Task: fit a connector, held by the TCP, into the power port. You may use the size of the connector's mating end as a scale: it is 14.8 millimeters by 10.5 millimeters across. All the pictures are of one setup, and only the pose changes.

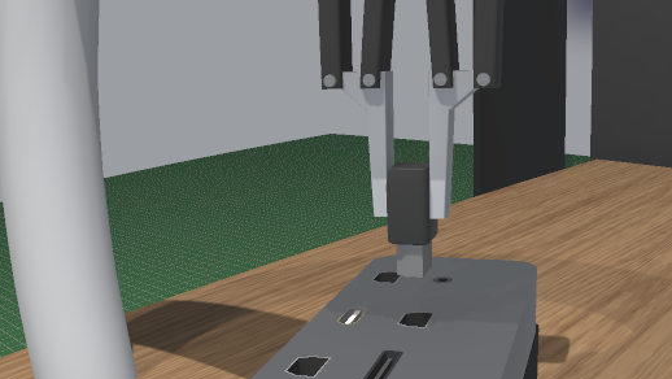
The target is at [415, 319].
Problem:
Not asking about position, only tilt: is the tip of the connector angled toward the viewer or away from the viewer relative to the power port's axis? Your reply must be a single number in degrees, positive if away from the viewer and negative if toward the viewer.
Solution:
0

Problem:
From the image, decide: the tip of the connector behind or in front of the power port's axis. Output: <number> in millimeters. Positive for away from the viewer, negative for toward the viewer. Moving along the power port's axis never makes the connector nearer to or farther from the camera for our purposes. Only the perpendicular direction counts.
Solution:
0.0

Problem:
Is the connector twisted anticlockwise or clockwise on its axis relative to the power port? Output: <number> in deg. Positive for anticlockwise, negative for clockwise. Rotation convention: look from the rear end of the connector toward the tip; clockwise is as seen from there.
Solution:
0

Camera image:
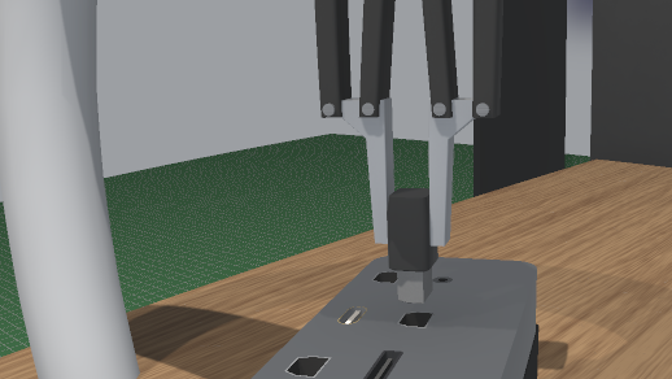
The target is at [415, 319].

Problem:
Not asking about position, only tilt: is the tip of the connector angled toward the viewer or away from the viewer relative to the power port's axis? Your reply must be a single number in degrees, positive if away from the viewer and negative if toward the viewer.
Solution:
0

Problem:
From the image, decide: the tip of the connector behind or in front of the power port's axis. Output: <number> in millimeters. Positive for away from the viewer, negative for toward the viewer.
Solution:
0.0

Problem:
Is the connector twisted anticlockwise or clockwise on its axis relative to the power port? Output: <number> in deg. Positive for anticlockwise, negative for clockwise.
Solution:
0

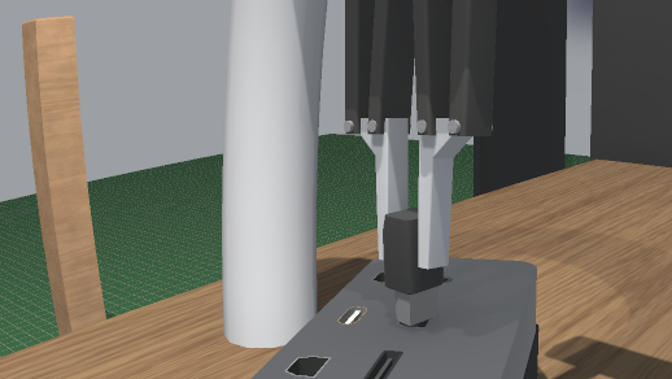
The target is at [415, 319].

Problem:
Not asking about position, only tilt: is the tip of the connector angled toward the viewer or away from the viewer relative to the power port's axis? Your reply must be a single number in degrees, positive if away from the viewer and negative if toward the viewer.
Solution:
0

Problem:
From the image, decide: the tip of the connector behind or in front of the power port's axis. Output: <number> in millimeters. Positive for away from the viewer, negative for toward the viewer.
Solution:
-4.6

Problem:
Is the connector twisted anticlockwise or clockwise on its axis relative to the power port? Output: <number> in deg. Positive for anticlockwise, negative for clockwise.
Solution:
-33

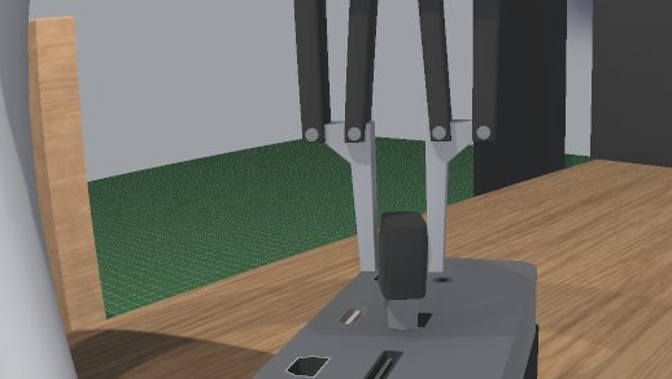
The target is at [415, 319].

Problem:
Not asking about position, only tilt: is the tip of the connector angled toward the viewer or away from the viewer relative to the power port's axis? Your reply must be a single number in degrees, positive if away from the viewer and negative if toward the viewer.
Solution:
5

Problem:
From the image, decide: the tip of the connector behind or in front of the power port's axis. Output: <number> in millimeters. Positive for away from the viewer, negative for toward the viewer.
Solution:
-7.2

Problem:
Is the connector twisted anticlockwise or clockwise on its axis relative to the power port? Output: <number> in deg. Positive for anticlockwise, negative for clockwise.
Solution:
25

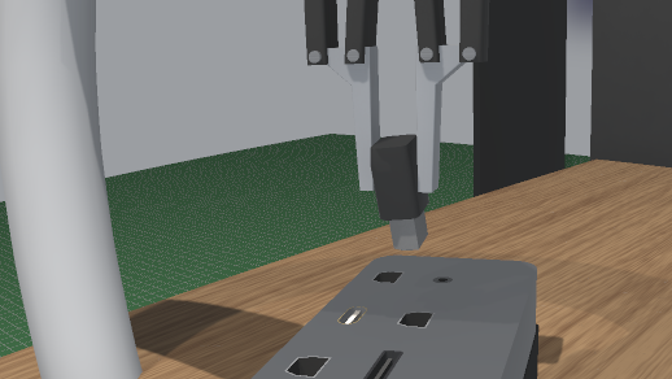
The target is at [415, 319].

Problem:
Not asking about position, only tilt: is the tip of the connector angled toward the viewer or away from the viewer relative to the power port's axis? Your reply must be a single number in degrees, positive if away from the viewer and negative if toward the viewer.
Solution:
6

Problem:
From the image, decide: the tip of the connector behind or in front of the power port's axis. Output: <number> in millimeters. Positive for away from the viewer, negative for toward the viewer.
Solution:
6.5

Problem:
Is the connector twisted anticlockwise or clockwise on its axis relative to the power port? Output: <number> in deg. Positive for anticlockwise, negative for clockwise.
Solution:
-1

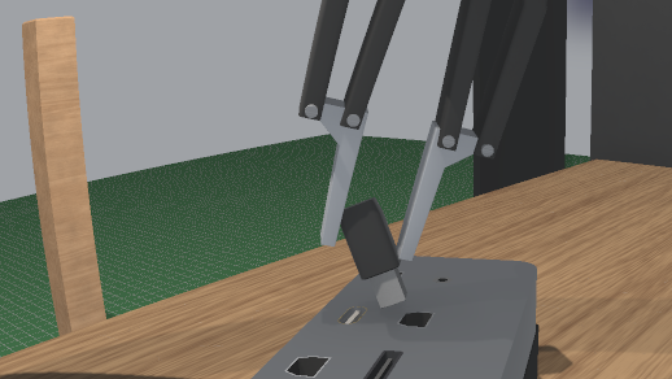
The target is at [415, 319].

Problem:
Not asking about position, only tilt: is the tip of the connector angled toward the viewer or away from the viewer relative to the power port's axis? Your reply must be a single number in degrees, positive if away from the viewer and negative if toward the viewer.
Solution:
-9

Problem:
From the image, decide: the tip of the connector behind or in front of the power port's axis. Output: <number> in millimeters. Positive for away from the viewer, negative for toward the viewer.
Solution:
5.1

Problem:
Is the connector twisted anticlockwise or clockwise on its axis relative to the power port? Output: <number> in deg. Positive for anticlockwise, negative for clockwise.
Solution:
14
